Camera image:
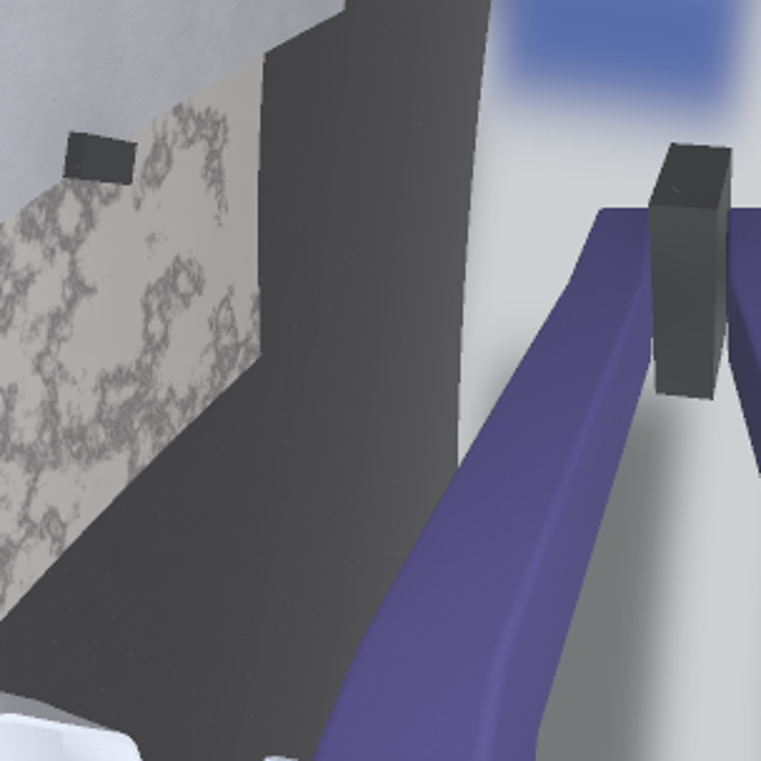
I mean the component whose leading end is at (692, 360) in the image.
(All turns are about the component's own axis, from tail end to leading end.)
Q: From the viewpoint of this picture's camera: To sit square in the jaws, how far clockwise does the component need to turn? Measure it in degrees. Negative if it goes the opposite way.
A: -8.3

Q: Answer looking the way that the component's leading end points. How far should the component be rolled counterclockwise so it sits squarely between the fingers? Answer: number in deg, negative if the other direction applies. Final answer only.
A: +8.3
